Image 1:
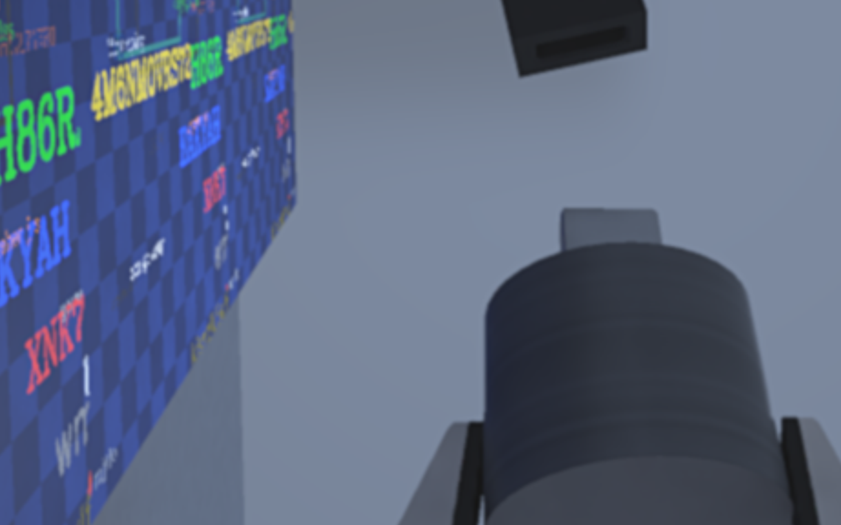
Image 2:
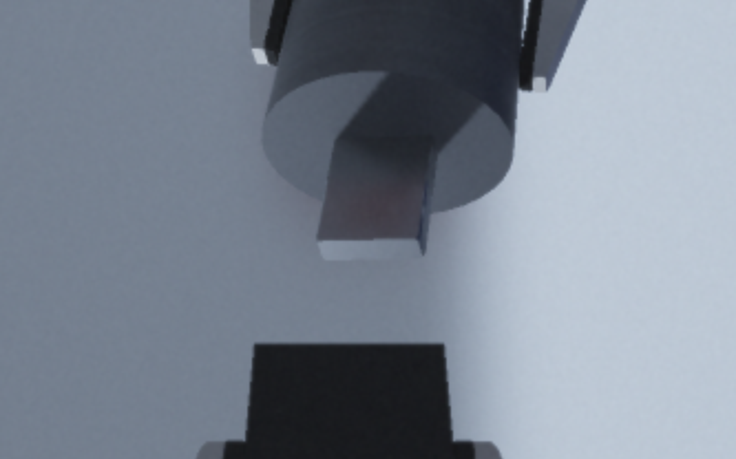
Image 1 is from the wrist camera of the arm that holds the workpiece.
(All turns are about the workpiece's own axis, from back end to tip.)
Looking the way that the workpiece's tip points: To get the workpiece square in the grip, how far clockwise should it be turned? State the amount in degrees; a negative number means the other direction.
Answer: -8
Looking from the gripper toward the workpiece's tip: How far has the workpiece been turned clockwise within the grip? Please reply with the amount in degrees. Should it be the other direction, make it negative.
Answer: 8
